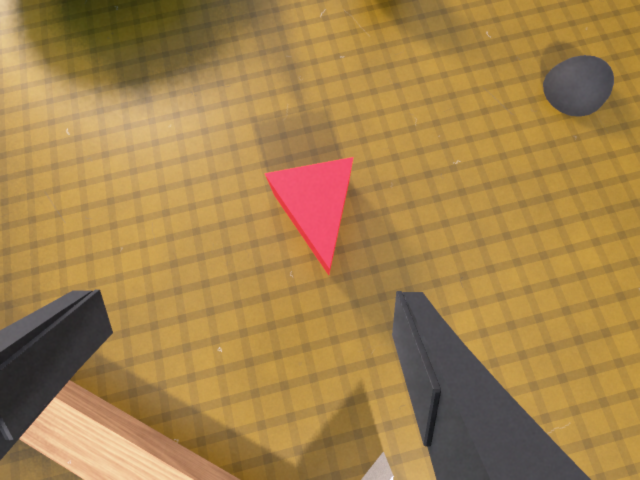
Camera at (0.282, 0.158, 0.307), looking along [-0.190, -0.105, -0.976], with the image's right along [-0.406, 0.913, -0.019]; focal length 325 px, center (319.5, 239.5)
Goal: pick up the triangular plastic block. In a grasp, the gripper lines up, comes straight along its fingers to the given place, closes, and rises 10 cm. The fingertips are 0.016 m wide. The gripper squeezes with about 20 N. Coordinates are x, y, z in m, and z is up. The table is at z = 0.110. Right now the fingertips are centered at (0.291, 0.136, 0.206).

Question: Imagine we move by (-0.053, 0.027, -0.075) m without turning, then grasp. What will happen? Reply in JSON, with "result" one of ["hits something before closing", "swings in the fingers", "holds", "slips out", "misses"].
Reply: {"result": "holds"}

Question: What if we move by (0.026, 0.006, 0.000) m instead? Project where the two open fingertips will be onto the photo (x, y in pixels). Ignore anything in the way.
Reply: (77, 402) and (380, 406)

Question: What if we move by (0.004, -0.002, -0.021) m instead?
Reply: (135, 319) and (374, 320)

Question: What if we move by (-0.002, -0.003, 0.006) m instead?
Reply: (90, 300) and (391, 301)

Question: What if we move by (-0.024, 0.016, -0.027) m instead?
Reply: (216, 272) and (438, 273)

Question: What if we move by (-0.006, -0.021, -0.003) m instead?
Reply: (71, 267) and (339, 268)

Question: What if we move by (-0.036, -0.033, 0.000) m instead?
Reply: (82, 171) and (340, 171)
